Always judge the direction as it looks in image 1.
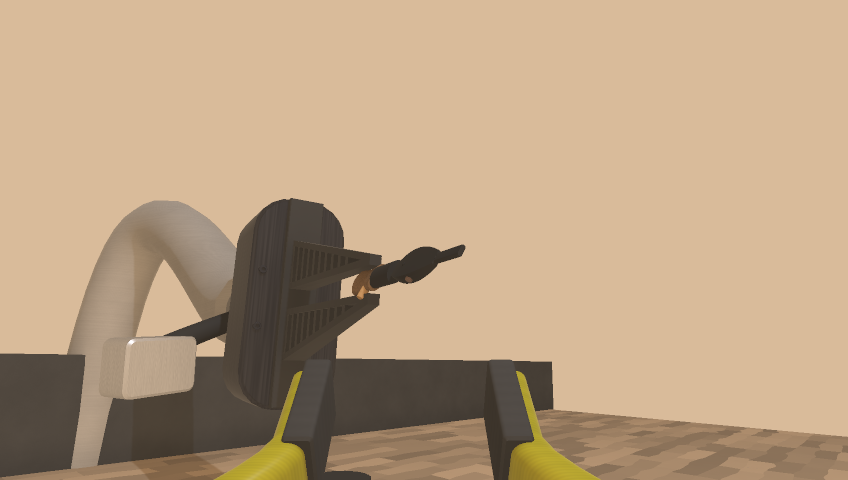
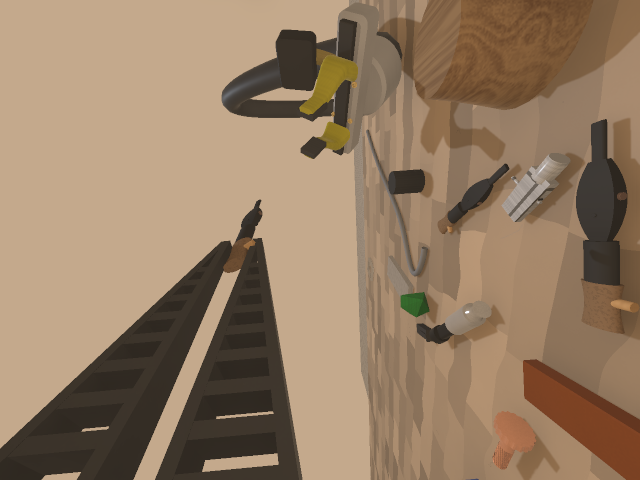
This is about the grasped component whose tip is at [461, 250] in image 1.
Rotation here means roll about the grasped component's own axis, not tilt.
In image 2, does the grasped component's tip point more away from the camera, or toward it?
away
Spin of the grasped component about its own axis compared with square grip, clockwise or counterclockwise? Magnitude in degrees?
clockwise, 29°
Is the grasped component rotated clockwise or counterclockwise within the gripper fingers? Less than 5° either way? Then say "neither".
clockwise
